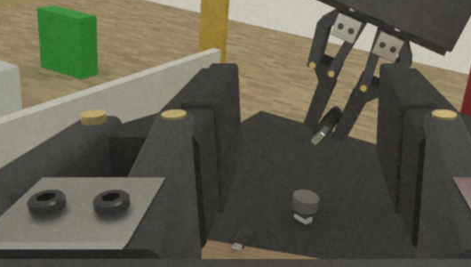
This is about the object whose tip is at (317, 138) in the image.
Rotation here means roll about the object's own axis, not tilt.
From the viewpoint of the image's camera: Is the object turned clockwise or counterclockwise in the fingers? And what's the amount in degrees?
clockwise, 18°

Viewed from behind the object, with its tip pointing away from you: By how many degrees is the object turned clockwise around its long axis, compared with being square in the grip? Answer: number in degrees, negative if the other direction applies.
-18
